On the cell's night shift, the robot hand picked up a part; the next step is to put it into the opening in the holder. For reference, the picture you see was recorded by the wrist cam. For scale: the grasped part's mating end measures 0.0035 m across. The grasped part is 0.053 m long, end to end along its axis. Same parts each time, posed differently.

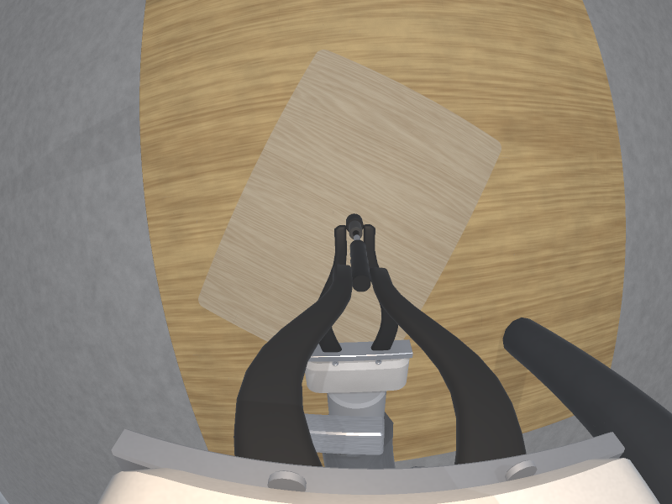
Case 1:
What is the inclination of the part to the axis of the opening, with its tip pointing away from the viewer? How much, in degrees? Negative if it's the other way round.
-3
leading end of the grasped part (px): (356, 237)
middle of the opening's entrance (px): (355, 233)
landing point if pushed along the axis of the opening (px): (355, 231)

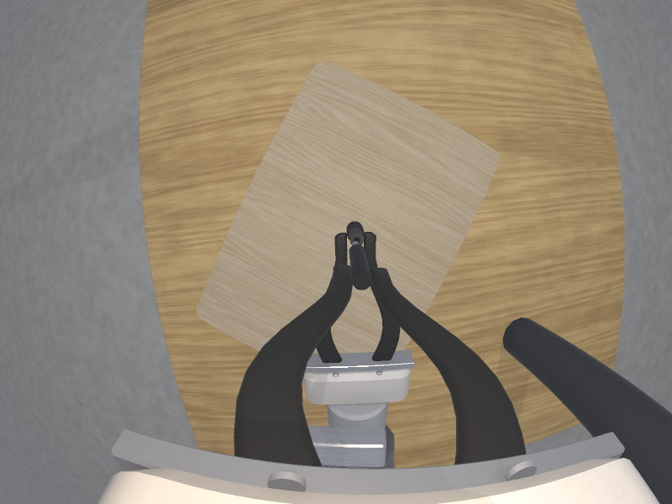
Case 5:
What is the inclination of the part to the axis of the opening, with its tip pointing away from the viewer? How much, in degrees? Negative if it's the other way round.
0
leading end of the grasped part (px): (355, 244)
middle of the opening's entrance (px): (356, 240)
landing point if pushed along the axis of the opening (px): (355, 240)

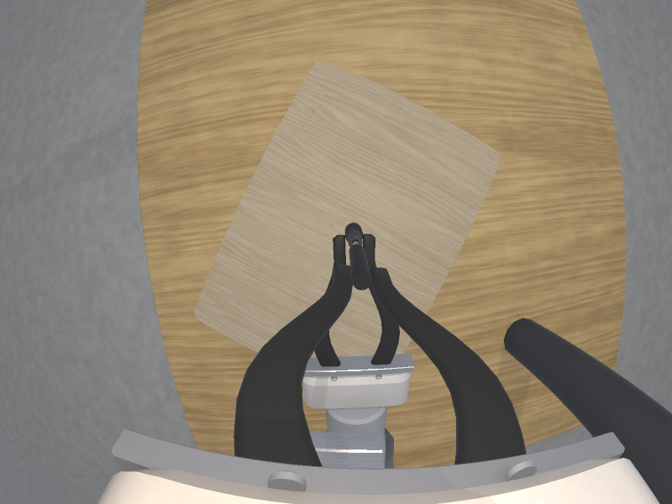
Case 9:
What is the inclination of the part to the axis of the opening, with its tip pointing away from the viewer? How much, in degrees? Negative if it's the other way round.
0
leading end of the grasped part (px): (355, 244)
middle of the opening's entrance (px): (355, 242)
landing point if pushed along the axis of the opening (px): (355, 242)

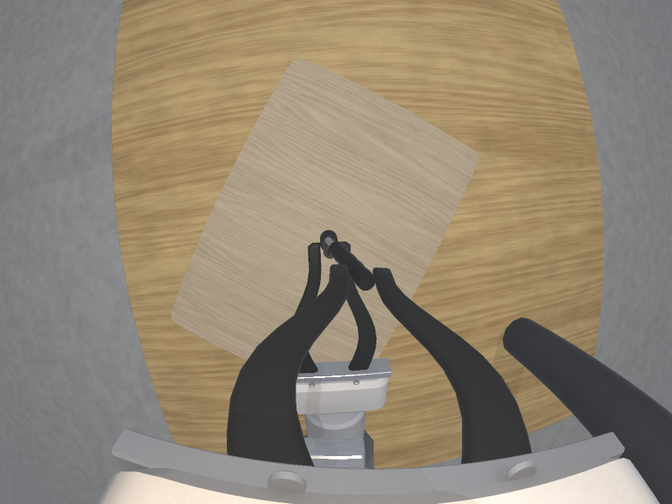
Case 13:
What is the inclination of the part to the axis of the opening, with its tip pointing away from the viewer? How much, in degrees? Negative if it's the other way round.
-5
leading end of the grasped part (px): (327, 240)
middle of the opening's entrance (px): (330, 252)
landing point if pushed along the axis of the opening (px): (327, 239)

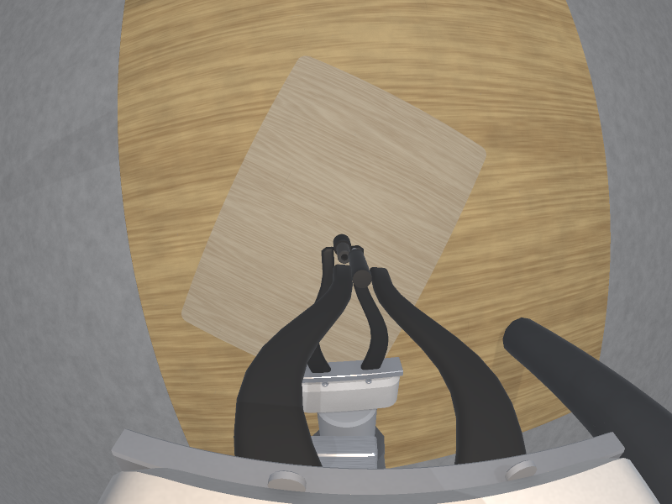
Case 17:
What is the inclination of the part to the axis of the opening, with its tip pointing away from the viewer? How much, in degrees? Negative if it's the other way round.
8
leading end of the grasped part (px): (354, 250)
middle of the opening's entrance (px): (344, 257)
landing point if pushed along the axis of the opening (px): (354, 250)

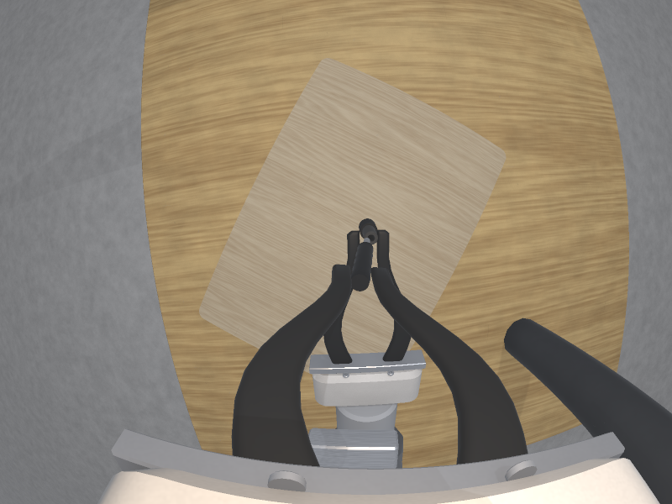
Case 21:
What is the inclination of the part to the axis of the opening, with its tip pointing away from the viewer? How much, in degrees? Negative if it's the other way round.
0
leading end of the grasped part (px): (366, 240)
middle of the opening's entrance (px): (371, 238)
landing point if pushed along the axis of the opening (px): (366, 239)

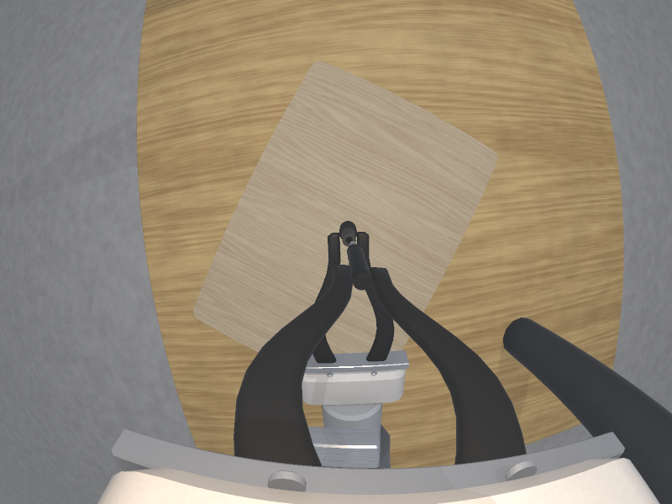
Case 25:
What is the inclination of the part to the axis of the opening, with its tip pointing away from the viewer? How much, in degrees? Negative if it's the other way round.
-1
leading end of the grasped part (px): (352, 243)
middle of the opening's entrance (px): (349, 240)
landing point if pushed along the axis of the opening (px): (352, 240)
